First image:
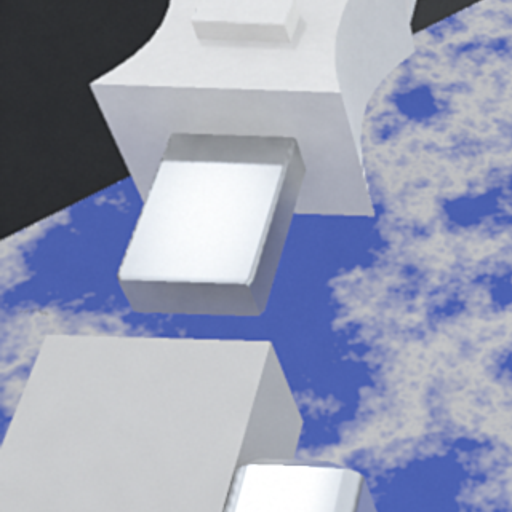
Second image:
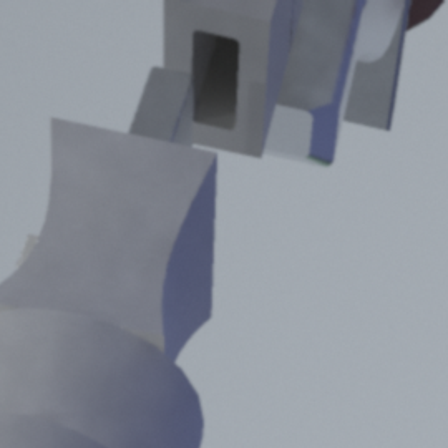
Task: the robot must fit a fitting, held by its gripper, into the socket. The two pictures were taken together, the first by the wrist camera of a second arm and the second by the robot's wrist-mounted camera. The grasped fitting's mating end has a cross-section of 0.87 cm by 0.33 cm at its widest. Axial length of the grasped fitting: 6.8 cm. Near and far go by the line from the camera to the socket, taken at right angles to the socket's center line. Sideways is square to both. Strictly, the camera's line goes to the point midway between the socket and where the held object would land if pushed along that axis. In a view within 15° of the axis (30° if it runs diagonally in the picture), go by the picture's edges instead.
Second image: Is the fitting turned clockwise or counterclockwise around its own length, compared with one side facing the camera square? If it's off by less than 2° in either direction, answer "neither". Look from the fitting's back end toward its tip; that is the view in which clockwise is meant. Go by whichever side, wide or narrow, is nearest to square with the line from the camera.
Counterclockwise
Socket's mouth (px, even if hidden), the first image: (179, 379)
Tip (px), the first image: (190, 298)
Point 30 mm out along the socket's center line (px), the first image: (280, 69)
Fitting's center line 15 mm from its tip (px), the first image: (244, 138)
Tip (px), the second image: (172, 113)
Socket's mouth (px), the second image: (214, 81)
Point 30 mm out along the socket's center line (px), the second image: (133, 338)
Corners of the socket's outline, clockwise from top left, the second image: (192, 28), (240, 39), (235, 131), (190, 121)
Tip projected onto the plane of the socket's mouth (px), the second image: (185, 77)
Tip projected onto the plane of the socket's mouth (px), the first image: (170, 356)
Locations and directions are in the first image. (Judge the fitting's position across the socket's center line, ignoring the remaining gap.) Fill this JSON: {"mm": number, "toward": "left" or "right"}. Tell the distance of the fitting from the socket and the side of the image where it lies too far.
{"mm": 0.9, "toward": "left"}
